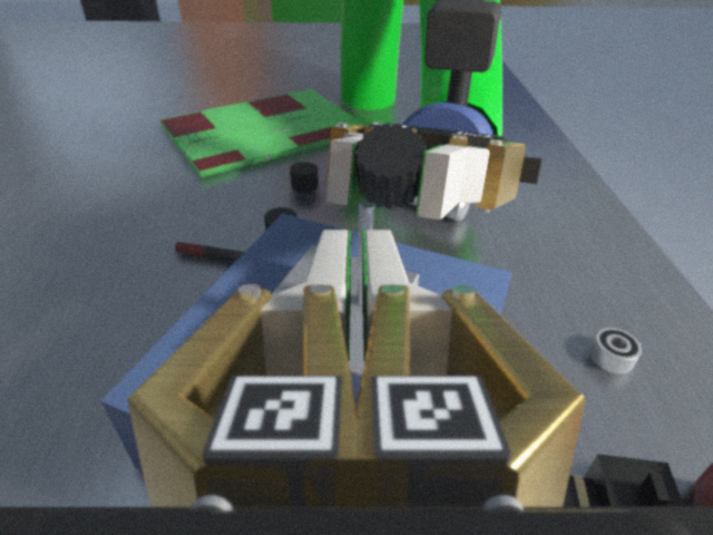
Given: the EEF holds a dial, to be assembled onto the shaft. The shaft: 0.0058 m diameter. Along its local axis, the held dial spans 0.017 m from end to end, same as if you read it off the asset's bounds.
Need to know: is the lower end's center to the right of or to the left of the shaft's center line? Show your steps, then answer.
Lower end at [391, 182], shaft at [367, 202]
Gap along the axis ≈ 10.3 mm
Pushed straight on, it lands at [389, 206]
Its miss has a component of 22.5 px to the right
Scale that way ≈ 2.66 px/mm
Offset = 22.5 / 2.66 = 8.5 mm
Answer: Right

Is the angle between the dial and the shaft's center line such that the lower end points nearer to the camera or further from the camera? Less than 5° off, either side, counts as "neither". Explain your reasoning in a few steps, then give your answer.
If it were straight, the dial would be seen about 60° from end-on
It's seen about 39° from end-on
Its back end leans 60 - 39 = 21° nearer to the camera, so its lower end points further from the camera
Answer: Further

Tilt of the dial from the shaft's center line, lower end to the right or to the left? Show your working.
Lower end at [391, 182]
10 mm back along its center line: [390, 163]
If it were straight, that would be at [392, 157]
The difference has a component of 1.7 px to the left
At about 2.9 px/mm, that's 1.7 / 2.9 = 0.6 mm
Its back end leans asin(0.6 / 10) = 3° that way, so its lower end points to the right
Answer: Right
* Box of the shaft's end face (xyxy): [360, 199, 373, 206]
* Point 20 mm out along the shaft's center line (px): [368, 154]
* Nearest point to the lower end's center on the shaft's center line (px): [367, 178]
